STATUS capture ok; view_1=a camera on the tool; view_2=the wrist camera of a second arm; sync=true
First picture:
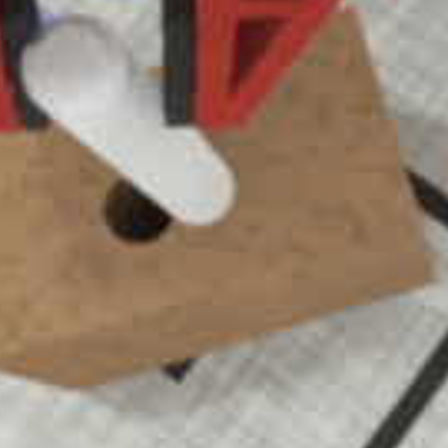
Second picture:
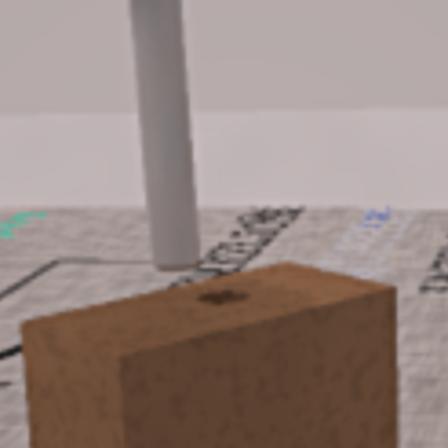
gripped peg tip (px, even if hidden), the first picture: (199,190)
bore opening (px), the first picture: (139,208)
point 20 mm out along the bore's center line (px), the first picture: (101,176)
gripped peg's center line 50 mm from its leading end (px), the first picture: (109,101)
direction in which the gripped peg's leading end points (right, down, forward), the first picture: [0.10, 0.10, 0.99]
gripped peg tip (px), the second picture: (176,268)
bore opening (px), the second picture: (223,297)
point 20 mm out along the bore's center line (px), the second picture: (217,170)
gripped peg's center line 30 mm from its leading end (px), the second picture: (160,70)
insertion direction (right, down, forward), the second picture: [0.04, 0.97, 0.23]
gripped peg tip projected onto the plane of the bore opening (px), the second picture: (178,305)
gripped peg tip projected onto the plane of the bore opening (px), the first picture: (207,199)

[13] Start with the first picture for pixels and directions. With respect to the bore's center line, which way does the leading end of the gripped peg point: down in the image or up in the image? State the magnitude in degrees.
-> up, 2°

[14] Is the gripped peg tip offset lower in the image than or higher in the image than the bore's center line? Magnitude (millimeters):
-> higher, 0.9 mm

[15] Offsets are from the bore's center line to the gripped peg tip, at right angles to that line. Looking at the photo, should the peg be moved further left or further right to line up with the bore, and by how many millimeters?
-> Further left, 7.8 mm

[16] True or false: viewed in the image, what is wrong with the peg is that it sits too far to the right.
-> True

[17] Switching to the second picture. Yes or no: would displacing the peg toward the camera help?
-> No

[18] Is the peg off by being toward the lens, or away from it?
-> Toward the lens, 3.5 mm.
